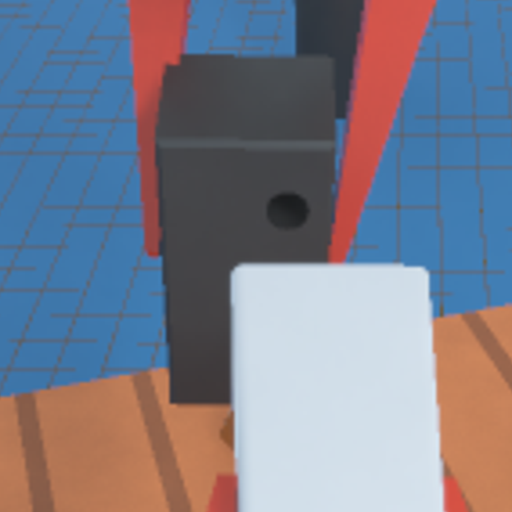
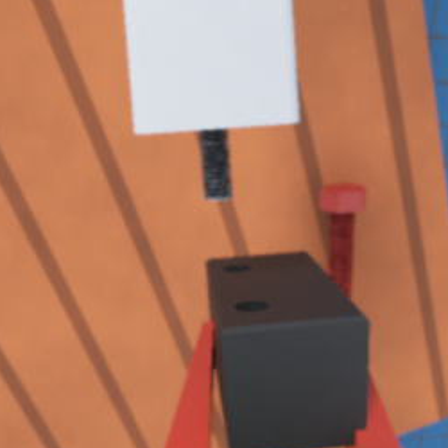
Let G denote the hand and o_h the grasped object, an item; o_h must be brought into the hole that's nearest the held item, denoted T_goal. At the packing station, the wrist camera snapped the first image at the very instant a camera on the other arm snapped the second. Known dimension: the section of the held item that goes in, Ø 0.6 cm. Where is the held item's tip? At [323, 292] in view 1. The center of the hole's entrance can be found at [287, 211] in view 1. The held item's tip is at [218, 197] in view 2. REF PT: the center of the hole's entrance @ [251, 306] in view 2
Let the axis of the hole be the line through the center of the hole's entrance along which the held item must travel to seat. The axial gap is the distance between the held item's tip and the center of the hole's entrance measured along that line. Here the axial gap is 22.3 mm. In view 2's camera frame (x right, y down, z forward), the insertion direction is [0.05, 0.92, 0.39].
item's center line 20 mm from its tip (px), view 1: [327, 373]
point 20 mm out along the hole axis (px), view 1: [287, 286]
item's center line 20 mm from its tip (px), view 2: [209, 81]
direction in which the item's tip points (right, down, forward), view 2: [0.05, 0.89, 0.45]
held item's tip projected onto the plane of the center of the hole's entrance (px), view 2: [225, 309]
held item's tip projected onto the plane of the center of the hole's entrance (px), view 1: [320, 209]

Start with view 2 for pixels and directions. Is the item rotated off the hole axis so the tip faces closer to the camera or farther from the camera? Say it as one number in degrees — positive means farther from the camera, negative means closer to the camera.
4

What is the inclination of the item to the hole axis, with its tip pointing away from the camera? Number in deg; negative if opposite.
4

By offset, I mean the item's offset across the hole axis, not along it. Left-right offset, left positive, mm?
5 mm

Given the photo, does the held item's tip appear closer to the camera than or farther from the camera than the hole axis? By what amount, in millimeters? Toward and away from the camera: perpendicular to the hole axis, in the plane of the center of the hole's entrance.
1 mm closer

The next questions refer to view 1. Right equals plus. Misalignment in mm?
5 mm

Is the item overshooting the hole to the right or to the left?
right
